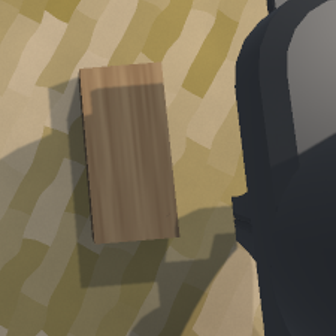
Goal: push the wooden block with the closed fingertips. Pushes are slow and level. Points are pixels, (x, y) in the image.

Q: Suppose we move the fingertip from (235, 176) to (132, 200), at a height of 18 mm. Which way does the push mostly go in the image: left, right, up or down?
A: left

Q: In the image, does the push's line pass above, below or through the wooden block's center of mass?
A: Below it

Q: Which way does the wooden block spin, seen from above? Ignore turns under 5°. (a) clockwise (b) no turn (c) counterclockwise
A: a
